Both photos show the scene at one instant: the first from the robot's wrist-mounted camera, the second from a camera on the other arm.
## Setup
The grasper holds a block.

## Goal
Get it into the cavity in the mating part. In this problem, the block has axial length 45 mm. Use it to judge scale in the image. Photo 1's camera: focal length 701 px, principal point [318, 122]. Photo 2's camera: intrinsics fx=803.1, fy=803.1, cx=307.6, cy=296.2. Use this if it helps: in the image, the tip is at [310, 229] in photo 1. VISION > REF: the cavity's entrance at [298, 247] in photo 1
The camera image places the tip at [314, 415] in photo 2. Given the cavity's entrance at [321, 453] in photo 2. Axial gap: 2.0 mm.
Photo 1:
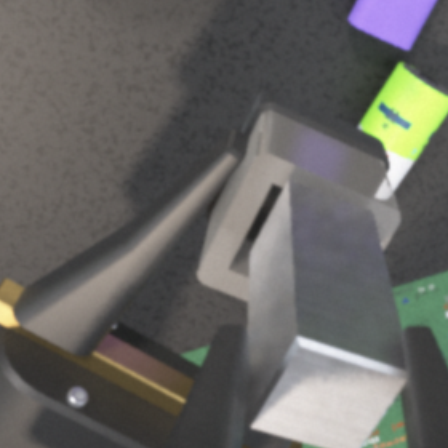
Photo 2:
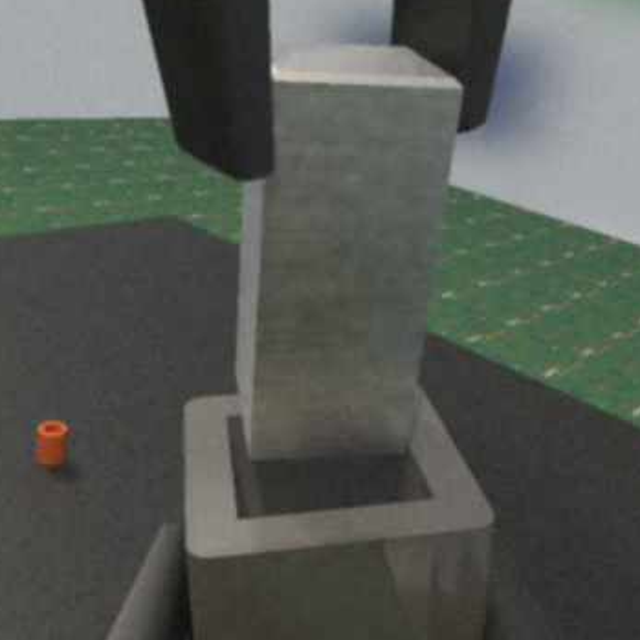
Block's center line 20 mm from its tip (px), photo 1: [317, 292]
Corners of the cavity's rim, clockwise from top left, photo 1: [272, 183], [369, 225], [321, 307], [227, 269]
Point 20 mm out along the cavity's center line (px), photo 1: [298, 301]
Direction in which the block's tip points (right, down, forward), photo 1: [-0.07, -0.44, 0.90]
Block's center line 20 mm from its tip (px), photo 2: [327, 276]
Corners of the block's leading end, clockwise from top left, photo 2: [241, 380], [364, 377], [396, 454], [254, 460]
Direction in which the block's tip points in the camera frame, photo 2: [-0.08, 0.89, 0.44]
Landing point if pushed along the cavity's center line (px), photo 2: [314, 428]
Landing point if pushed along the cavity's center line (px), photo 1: [310, 225]
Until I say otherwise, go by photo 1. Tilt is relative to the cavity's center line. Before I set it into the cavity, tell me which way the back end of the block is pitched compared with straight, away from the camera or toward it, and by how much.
Away from the camera by 6°
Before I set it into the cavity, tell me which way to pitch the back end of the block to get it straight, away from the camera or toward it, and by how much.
Toward the camera by 6°
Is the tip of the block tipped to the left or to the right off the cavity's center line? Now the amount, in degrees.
2 degrees left
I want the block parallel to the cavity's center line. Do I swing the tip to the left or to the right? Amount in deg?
2 degrees right
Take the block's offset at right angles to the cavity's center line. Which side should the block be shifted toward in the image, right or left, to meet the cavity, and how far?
Left, 2.8 mm
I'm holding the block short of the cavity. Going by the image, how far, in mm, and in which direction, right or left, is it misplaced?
2.8 mm, right
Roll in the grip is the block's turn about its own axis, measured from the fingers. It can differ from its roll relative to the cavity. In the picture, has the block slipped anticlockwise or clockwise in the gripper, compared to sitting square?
clockwise
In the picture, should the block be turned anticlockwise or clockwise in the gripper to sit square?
anticlockwise
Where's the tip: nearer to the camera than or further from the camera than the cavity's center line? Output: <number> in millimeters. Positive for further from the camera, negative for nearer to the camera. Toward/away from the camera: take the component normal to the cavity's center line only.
-5.2
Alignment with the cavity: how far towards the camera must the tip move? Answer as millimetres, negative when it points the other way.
-5.2
